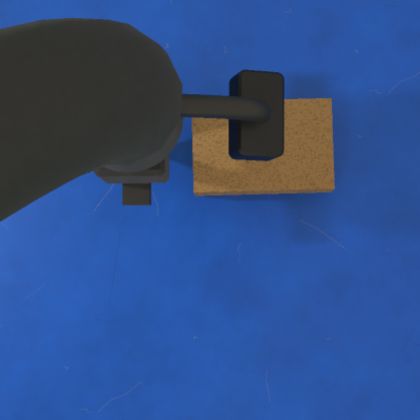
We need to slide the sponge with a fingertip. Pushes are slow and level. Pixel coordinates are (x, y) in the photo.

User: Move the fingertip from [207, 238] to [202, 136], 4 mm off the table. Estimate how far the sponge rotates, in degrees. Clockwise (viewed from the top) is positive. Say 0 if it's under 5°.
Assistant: 39
